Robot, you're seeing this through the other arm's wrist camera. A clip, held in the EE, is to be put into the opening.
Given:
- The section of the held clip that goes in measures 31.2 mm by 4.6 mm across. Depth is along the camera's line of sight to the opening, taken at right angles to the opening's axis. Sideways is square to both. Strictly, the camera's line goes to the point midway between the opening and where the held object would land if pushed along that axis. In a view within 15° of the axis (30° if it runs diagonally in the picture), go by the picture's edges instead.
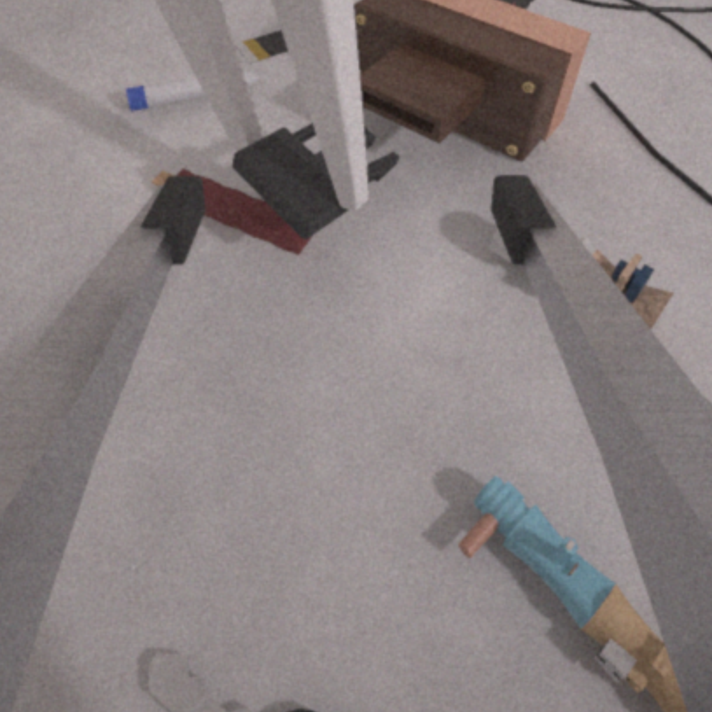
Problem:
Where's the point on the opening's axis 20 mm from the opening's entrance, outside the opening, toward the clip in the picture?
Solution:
(362, 140)
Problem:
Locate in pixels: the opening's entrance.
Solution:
(395, 111)
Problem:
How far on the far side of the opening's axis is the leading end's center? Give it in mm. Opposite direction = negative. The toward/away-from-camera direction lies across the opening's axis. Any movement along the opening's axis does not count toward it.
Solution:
0
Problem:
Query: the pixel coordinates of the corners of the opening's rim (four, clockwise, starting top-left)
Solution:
(360, 89), (434, 123), (432, 134), (359, 100)
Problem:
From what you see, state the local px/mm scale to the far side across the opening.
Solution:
1.9
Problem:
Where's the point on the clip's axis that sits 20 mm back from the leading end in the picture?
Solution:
(328, 159)
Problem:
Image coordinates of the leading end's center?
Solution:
(368, 135)
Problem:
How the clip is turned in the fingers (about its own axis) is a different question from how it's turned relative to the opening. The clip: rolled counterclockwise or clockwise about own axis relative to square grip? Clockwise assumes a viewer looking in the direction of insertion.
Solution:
clockwise
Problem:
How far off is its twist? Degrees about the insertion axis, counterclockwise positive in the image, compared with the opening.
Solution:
-14
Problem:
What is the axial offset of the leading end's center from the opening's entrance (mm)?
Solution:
16
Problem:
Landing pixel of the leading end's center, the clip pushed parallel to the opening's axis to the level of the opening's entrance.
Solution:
(395, 111)
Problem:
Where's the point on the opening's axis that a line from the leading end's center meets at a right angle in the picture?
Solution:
(368, 134)
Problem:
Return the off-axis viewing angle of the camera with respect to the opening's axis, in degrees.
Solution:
48
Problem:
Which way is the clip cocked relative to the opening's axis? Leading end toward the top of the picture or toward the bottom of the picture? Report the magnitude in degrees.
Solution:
7° down
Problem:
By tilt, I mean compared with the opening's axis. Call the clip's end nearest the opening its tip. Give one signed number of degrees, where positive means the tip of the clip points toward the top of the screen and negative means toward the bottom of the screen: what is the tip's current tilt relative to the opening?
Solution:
-7
